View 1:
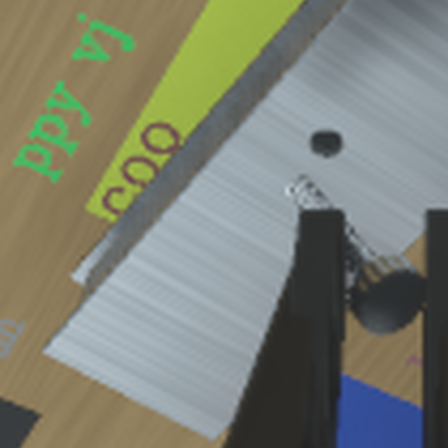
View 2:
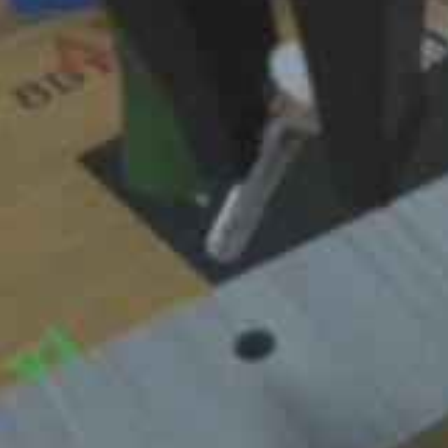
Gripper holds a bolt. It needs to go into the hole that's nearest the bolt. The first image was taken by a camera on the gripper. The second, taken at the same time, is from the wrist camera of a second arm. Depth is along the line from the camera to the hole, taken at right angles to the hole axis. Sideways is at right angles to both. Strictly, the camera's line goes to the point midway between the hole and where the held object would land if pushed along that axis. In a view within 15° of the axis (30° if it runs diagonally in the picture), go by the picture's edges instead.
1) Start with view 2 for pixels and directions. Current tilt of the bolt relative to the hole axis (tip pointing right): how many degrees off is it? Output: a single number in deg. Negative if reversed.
-26.7
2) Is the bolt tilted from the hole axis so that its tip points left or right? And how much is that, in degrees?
26.7° left
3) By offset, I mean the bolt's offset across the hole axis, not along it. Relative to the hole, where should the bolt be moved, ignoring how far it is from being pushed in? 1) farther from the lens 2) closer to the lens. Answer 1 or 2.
2
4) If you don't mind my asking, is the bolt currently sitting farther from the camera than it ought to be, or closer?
farther
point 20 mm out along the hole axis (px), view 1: (315, 228)
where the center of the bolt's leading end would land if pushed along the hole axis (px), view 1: (308, 129)
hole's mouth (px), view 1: (326, 143)
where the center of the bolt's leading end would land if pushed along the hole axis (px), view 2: (243, 326)
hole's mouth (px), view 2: (254, 344)
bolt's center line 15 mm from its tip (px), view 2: (265, 168)
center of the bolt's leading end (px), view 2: (222, 248)
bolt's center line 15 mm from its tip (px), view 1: (343, 240)
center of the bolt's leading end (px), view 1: (299, 186)
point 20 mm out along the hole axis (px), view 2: (224, 230)
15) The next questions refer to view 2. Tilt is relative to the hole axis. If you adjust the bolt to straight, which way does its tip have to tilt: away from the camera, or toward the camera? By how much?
Toward the camera, 13.1 degrees
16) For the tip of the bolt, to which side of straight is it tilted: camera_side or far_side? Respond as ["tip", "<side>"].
["tip", "far_side"]
